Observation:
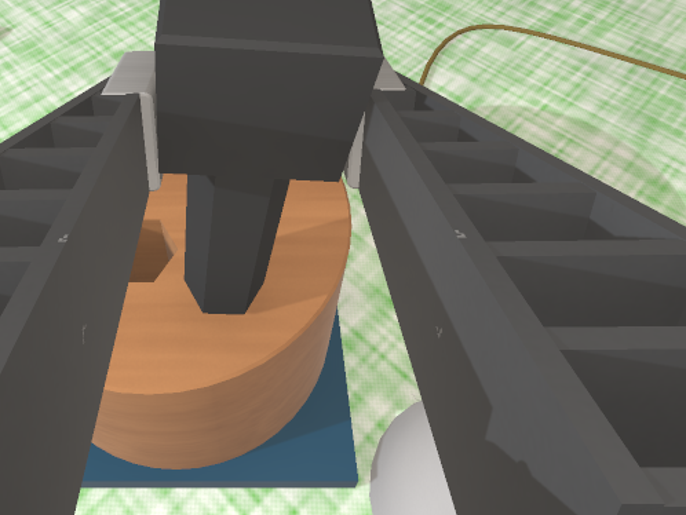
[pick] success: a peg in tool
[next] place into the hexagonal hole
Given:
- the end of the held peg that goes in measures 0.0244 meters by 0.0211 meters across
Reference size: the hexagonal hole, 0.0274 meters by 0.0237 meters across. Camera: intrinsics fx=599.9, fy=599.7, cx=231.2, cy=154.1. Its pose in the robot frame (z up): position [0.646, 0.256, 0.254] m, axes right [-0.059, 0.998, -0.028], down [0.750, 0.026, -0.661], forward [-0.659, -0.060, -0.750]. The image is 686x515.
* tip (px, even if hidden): (224, 282)
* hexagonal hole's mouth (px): (136, 249)
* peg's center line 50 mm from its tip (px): (237, 186)
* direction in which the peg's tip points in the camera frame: [-0.08, 0.62, 0.78]
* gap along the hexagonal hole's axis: 2 mm
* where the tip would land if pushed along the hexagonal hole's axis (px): (224, 285)
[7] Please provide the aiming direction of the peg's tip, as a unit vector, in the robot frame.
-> [-0.04, -0.11, -0.99]
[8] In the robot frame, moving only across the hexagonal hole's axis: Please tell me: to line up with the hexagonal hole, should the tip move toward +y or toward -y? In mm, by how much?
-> -y, 29 mm
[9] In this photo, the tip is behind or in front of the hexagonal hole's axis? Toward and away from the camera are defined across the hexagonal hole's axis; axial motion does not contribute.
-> in front
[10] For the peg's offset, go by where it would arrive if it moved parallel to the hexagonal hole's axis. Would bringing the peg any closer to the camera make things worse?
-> Yes
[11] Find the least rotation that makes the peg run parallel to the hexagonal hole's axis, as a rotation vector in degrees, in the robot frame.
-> [6, -2, 0]
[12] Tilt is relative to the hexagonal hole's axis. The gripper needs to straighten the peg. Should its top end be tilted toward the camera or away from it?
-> away
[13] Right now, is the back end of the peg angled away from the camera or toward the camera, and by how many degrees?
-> Toward the camera, 4 degrees
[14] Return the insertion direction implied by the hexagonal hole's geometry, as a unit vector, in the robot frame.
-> [0.00, 0.00, -1.00]
